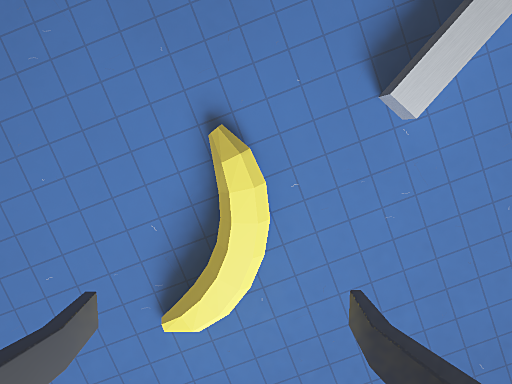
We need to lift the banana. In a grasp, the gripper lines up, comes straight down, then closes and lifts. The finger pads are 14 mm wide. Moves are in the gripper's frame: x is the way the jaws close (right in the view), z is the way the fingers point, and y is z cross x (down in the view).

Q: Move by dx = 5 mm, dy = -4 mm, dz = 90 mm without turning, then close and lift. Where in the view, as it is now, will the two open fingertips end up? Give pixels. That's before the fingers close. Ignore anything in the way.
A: [162, 235] and [321, 235]

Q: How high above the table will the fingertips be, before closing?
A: 29 mm

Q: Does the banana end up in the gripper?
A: No.

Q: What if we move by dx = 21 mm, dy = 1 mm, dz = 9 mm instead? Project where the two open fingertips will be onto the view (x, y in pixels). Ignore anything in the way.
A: [159, 303] and [396, 302]

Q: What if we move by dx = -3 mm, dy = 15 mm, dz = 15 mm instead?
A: [106, 329] and [332, 327]

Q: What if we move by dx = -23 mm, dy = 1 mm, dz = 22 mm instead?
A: [62, 289] and [283, 288]

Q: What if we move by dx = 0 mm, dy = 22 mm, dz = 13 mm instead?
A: [113, 347] and [340, 345]
